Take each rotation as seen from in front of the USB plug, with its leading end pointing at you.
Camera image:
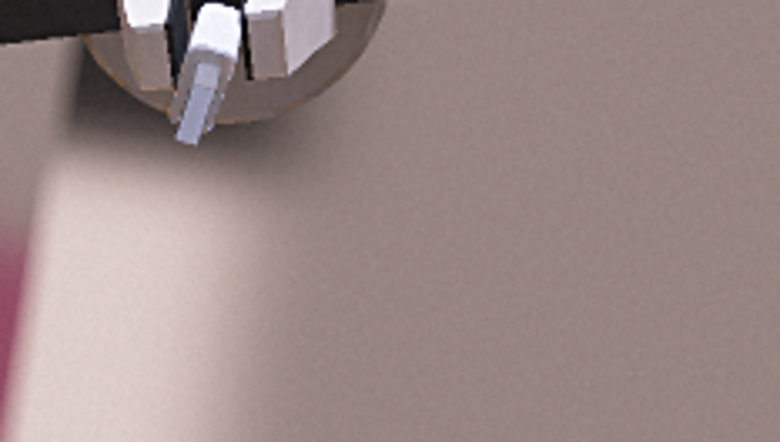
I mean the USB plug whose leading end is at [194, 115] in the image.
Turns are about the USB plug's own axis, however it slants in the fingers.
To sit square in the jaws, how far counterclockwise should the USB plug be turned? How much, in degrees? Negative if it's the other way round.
24
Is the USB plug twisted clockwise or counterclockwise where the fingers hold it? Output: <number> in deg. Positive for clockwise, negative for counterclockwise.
24
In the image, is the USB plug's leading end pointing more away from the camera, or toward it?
toward
